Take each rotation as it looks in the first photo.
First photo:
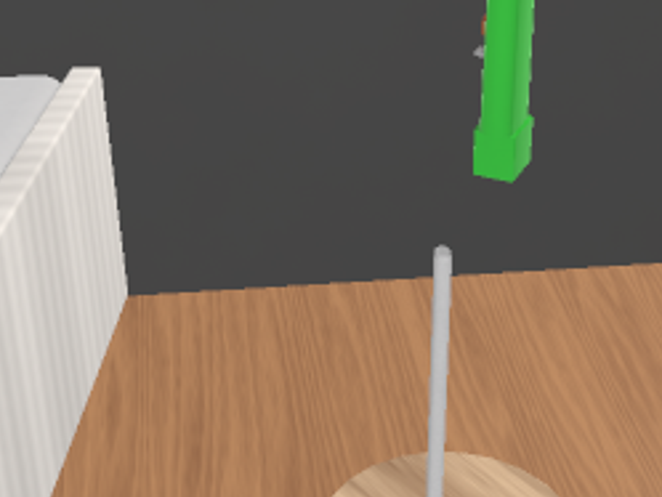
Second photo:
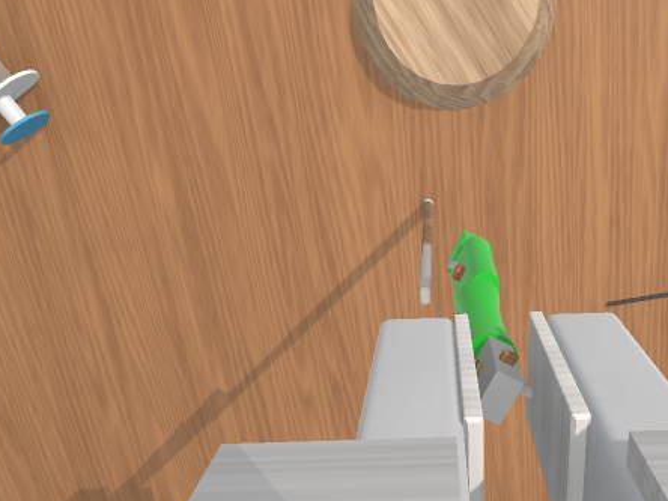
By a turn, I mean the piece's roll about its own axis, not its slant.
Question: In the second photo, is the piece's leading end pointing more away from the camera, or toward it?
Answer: Away
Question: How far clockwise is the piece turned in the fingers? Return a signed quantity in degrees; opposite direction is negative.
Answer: 28
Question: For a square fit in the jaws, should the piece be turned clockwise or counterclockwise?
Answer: Counterclockwise
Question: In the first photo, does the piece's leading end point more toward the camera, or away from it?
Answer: Away
